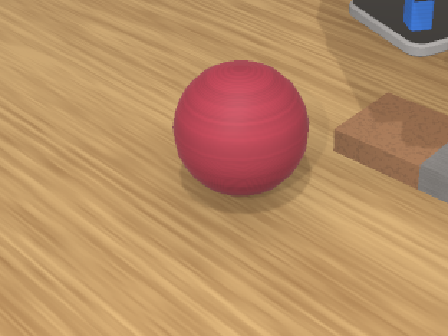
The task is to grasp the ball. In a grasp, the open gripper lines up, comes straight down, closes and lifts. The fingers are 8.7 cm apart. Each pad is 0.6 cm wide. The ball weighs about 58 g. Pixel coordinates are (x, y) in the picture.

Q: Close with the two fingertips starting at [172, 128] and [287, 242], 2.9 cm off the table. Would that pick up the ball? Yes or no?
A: No
